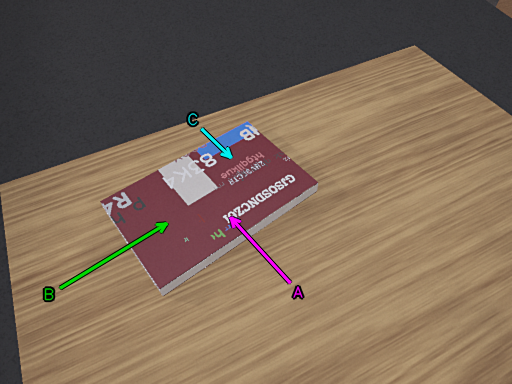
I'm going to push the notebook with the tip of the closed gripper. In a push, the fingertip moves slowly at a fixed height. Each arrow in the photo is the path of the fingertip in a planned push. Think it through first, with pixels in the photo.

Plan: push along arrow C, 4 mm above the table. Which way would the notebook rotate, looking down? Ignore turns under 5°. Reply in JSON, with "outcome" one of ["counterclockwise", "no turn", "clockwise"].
Center of mass: (211, 196)
Path: (202, 129) to (230, 156)
Looking along the push, its line passes 35 mm left of the center of mass.
Pushing on the left turns it clockwise.
Answer: {"outcome": "clockwise"}
